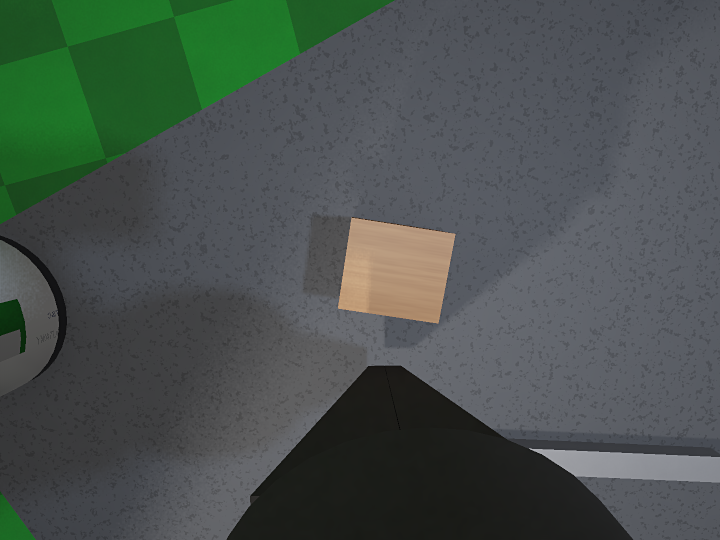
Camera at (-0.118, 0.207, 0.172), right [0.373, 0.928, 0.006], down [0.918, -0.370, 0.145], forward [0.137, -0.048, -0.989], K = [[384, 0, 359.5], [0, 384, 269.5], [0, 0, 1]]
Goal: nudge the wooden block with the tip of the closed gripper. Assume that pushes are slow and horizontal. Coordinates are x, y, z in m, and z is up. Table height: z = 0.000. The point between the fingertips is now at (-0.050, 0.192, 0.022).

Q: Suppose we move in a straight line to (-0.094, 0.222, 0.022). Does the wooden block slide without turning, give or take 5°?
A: No.

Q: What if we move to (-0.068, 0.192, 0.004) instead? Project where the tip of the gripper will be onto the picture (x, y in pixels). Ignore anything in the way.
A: (367, 331)

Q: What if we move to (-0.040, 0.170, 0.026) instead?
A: (345, 428)

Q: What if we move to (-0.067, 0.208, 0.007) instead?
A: (401, 322)
